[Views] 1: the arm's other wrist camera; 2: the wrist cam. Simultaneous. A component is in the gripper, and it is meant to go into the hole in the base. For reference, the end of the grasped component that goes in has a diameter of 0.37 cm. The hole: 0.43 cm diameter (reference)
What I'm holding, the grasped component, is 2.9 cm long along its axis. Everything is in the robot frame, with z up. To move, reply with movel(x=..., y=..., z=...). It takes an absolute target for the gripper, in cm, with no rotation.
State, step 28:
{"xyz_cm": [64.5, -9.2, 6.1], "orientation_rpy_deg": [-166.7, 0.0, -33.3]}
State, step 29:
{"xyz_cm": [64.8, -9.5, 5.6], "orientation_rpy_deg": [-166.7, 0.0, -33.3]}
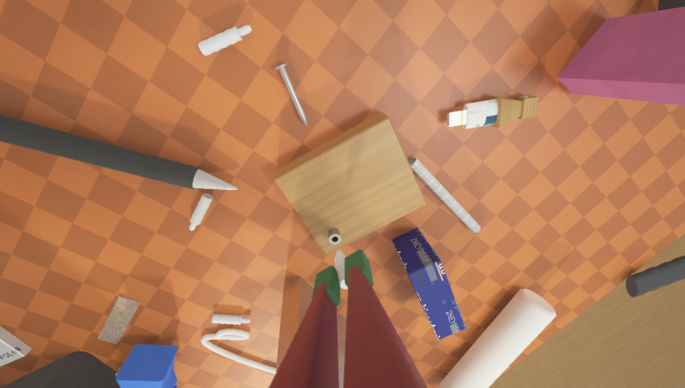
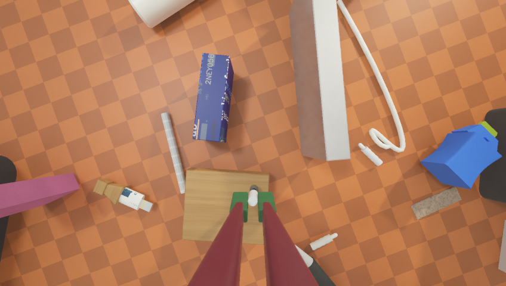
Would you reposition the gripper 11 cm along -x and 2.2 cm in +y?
movel(x=53.8, y=-7.3, z=5.6)

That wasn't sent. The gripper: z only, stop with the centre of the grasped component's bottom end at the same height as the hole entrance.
movel(x=64.8, y=-9.5, z=4.4)
